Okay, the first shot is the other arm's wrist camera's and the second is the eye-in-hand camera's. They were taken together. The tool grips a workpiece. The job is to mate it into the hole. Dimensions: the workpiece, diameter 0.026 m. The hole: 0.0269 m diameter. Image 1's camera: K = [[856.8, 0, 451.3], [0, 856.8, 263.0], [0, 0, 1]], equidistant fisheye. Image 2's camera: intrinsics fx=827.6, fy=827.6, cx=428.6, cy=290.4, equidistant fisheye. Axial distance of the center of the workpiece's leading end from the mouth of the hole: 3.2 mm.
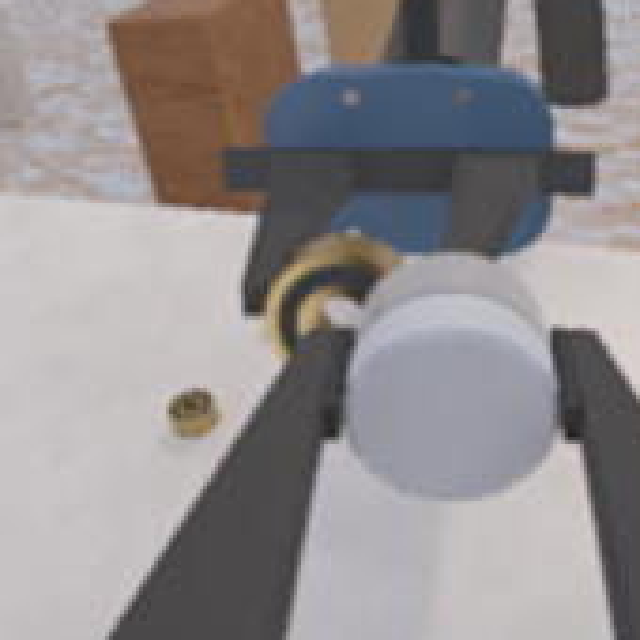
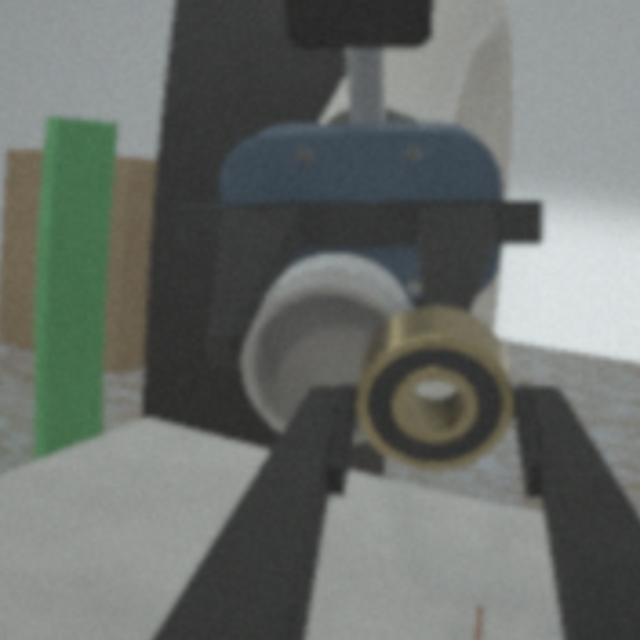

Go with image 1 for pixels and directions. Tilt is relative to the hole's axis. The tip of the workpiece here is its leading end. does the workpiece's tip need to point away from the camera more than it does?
yes
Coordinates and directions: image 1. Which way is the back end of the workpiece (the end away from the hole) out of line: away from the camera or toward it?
Away from the camera
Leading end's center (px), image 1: [340, 326]
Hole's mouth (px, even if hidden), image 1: [451, 338]
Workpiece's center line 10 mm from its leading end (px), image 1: [349, 304]
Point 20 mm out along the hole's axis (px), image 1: [452, 282]
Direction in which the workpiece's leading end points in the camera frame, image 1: [-0.04, 0.32, -0.95]
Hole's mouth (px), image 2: [328, 369]
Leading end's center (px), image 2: [435, 373]
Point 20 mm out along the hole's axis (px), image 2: [317, 417]
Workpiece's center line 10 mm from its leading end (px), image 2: [435, 404]
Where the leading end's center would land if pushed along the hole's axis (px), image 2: [434, 367]
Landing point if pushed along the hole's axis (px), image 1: [337, 335]
